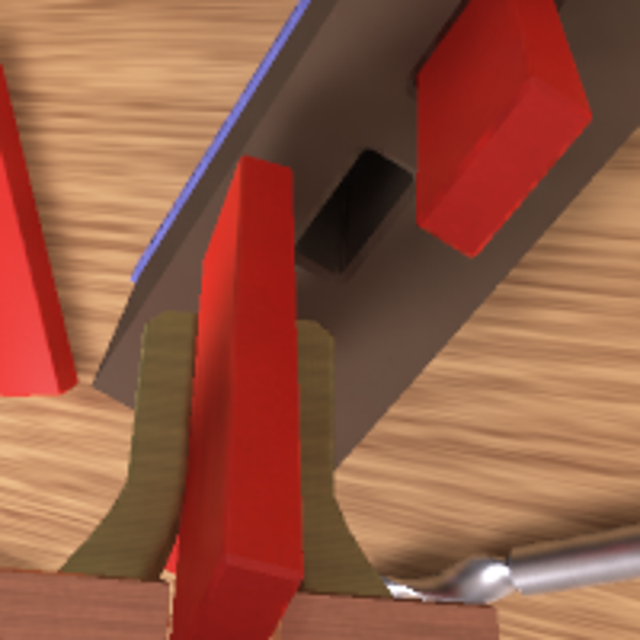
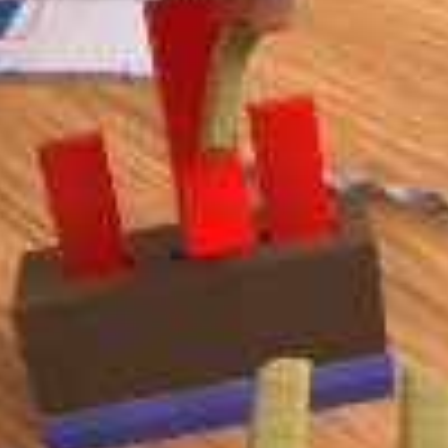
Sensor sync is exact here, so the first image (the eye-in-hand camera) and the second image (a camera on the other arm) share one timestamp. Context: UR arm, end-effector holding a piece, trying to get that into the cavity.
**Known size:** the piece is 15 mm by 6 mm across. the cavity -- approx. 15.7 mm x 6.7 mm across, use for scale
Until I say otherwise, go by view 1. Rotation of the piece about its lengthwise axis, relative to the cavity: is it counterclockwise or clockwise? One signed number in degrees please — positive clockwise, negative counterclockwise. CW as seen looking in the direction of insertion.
-12

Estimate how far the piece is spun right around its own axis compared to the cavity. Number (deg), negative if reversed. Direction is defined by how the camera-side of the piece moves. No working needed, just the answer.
-12

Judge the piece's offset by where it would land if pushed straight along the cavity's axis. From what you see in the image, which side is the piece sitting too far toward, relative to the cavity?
The left

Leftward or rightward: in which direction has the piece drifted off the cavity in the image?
Leftward

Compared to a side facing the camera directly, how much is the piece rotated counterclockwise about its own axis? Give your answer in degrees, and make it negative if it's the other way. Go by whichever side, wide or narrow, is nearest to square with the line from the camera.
-16

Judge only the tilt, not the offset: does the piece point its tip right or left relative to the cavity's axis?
Left

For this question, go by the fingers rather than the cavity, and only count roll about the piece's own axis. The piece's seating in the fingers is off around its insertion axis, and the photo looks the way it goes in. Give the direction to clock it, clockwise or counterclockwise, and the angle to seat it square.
counterclockwise, 14°

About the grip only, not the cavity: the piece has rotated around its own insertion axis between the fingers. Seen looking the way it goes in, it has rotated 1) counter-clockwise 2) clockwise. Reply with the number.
2

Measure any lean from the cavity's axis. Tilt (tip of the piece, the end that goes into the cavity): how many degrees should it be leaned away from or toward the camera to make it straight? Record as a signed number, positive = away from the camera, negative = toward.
3°

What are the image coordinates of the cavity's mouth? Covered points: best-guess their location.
(352, 217)

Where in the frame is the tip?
(246, 215)

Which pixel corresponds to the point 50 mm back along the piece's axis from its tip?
(234, 549)

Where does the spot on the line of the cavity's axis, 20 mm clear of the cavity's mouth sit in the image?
(341, 307)

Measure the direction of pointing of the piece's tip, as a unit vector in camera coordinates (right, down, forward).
[0.06, -0.61, 0.79]

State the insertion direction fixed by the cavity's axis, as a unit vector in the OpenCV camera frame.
[0.17, -0.55, 0.82]

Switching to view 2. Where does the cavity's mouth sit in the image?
(198, 248)

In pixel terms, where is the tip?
(220, 249)

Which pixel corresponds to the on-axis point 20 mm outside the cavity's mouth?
(183, 169)

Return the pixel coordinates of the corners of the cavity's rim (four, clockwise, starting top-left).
(164, 249), (229, 237), (232, 247), (165, 260)

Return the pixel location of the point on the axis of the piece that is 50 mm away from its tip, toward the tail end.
(183, 30)

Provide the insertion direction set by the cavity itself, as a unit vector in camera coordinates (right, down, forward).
[0.12, 0.84, 0.52]

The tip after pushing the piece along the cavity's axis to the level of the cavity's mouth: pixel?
(222, 262)

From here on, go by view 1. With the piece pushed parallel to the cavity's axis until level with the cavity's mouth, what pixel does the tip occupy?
(250, 202)

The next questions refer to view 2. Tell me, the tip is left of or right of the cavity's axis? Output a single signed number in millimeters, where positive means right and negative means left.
4.9

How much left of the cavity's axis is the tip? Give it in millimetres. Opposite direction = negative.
-4.9
